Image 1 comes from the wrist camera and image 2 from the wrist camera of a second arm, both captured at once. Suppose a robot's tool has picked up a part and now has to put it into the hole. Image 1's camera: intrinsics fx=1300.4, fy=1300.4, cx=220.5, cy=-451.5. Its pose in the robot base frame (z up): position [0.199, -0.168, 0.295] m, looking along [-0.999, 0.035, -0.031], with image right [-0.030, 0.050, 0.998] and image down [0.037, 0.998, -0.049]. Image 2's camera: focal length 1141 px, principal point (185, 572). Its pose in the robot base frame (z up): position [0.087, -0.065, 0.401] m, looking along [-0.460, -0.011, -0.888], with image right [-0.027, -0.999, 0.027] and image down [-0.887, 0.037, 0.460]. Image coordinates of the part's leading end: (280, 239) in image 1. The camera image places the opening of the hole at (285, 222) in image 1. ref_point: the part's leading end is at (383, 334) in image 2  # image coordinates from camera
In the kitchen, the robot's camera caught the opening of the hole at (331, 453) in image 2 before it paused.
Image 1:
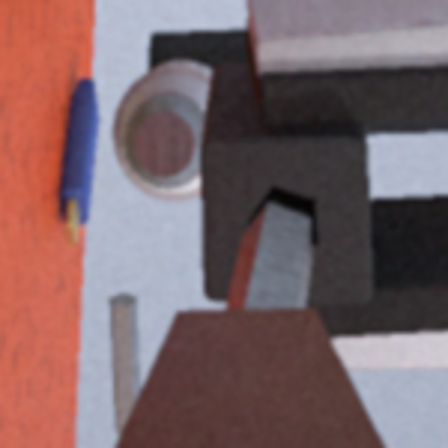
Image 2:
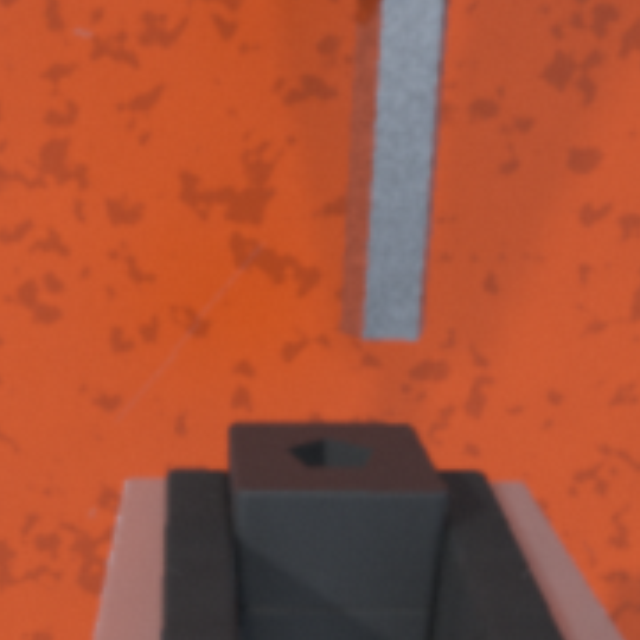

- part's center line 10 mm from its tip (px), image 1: (270, 290)
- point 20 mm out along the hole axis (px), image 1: (285, 320)
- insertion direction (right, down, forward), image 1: [0.05, 0.00, 1.00]
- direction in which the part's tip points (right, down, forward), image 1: [0.15, -0.01, 0.99]
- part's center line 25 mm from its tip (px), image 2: (402, 47)
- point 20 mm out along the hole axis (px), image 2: (344, 249)
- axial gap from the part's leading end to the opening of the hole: 12.0 mm
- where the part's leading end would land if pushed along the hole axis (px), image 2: (373, 452)
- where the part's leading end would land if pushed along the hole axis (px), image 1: (280, 186)

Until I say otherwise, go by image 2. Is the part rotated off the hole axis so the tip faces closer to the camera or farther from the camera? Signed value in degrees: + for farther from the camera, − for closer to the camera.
-6

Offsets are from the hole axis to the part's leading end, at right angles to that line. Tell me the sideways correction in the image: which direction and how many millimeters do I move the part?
Left, 4.2 mm

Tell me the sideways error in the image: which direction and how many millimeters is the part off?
Right, 4.2 mm

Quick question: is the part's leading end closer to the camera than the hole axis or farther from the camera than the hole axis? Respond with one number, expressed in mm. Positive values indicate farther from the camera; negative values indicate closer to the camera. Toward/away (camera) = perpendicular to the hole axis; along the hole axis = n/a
1.2

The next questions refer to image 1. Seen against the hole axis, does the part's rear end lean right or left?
left

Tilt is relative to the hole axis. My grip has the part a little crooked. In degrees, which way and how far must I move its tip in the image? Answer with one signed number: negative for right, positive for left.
6°
